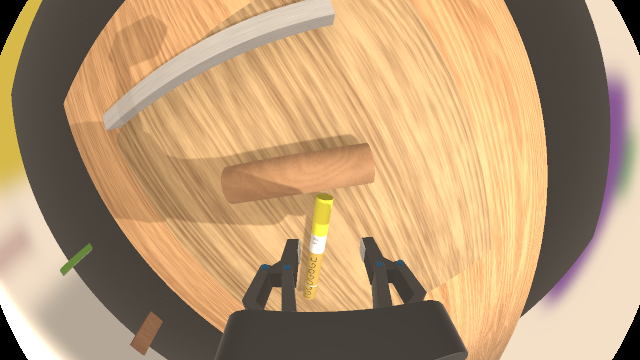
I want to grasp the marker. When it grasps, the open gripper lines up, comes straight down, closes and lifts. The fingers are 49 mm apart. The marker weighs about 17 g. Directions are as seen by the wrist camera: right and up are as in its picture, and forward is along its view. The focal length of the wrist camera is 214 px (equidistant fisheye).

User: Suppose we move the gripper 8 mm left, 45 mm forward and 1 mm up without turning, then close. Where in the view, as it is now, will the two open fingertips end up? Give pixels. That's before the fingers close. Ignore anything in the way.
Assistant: (296, 231) and (344, 230)

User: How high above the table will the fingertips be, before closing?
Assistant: 7 mm

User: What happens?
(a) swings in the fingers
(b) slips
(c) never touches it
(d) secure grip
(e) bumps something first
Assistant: d
